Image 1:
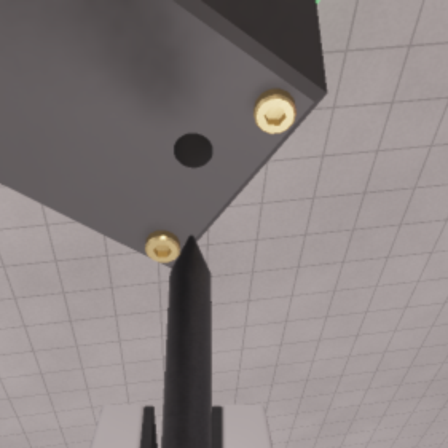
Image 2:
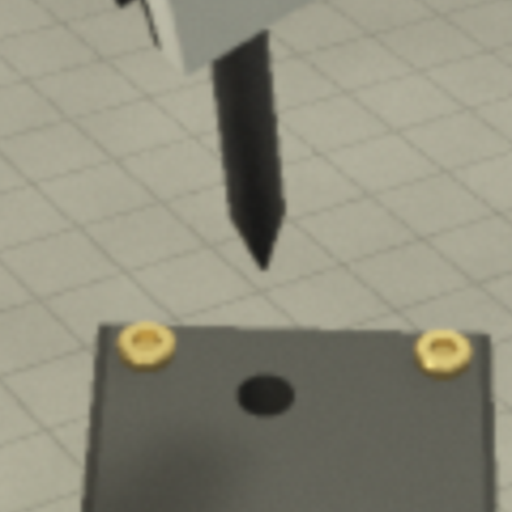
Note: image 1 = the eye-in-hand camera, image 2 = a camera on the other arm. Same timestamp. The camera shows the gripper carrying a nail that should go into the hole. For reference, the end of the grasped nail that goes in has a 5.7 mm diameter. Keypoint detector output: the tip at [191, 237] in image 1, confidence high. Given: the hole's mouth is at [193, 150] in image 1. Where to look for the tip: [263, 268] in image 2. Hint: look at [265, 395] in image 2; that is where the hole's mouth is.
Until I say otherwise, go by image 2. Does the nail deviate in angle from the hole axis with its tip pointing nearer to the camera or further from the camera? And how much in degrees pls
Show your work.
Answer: Tip at [263, 268]
20 mm back along its center line: [248, 130]
If it were straight, that would be at [266, 122]
The difference has a component of 7.6 px nearer to the camera
At about 6.96 px/mm, that's 7.6 / 6.96 = 1.1 mm
Its tail end leans asin(1.1 / 20) = 3° that way, so its tip points further from the camera
Answer: Further, 3 degrees
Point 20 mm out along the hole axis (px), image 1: [191, 243]
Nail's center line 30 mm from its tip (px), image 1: [187, 398]
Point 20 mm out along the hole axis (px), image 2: [268, 261]
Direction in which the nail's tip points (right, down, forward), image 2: [0.00, 0.68, 0.73]
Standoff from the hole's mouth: 19.3 mm
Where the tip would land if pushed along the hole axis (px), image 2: [260, 397]
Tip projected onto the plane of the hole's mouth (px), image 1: [193, 147]
